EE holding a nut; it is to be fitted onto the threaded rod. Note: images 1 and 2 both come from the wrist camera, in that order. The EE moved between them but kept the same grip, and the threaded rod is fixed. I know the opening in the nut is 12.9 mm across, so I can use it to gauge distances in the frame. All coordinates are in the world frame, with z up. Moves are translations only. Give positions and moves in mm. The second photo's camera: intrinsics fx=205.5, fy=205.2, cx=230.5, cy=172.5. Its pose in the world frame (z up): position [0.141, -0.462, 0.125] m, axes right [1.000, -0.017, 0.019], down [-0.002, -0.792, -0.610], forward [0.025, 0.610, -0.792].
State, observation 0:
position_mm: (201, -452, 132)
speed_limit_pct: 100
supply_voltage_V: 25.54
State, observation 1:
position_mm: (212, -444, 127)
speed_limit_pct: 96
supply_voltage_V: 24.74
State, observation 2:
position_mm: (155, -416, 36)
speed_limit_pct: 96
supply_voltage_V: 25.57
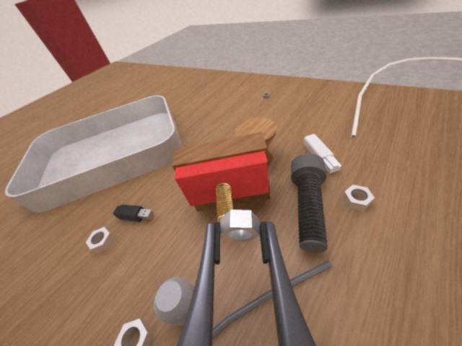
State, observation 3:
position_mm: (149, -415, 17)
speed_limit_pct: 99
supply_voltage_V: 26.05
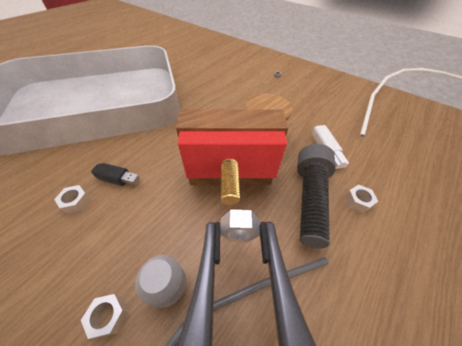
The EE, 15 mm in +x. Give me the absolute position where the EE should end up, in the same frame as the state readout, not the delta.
(164, -415, 17)
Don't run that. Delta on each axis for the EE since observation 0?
(-52, 37, -115)
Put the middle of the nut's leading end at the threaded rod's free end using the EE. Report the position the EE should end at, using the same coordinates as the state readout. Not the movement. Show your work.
Now at (149, -415, 17)
Move by (-5, 12, 0)
x: 149 - 5 = 144
y: -415 + 12 = -403
z: 17 + 0 = 17
Answer: (144, -403, 17)
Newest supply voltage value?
26.05 V
